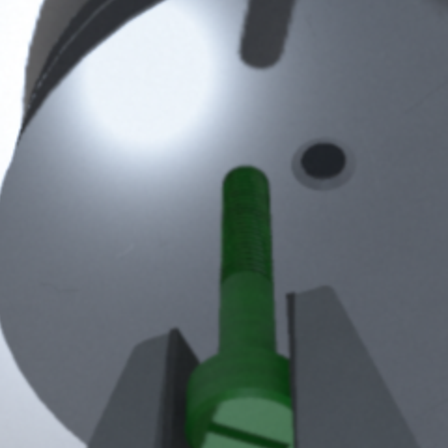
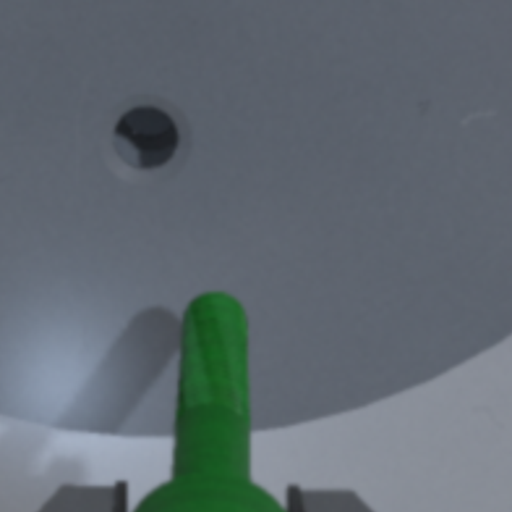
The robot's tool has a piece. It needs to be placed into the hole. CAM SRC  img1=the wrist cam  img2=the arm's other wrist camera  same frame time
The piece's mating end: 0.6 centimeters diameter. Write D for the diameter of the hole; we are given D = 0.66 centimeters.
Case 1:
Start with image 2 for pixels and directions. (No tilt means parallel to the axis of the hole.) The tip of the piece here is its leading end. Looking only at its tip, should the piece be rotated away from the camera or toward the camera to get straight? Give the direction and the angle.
Away from the camera, 3.3°

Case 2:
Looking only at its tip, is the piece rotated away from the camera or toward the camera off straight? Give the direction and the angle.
Toward the camera, 3.3°

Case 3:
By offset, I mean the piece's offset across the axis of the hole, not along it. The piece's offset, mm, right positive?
7.0 mm

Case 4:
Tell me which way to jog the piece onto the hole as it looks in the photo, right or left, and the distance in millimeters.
Left, 7.0 millimeters

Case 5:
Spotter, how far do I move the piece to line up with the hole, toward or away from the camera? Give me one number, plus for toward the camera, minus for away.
+12.3 mm
